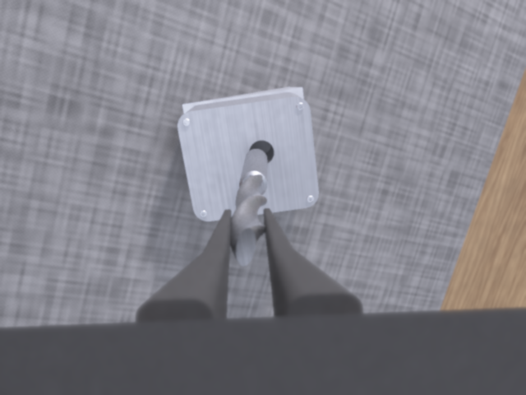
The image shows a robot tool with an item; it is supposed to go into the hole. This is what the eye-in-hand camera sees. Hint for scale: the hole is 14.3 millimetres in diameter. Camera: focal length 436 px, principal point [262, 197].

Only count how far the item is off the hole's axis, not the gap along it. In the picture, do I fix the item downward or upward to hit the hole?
Fix it upward in the picture.

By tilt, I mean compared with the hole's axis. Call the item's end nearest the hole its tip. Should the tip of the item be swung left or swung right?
It should be swung left.

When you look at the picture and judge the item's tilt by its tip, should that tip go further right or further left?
The tip should go further left.

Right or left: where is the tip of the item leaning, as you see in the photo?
right

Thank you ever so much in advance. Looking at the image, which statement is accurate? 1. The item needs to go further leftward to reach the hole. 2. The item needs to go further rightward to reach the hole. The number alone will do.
2

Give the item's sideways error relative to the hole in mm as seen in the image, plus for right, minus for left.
-3 mm
